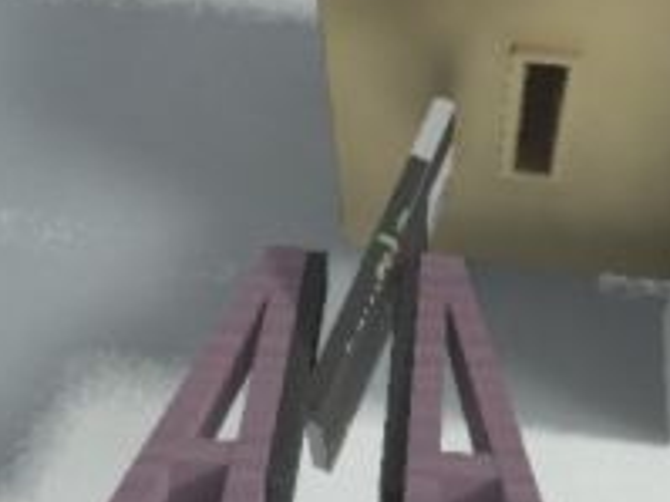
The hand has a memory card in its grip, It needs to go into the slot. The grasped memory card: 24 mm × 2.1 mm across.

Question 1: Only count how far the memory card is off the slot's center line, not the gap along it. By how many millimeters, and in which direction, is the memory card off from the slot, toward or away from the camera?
7.5 mm away from the camera
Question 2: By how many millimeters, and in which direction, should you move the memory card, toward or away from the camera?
7.5 mm toward the camera
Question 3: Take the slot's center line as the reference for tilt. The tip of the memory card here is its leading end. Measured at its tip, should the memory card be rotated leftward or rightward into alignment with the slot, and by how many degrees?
Leftward, 16°
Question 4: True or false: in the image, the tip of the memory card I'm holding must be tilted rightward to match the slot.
False
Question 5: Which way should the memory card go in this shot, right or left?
It should go right.
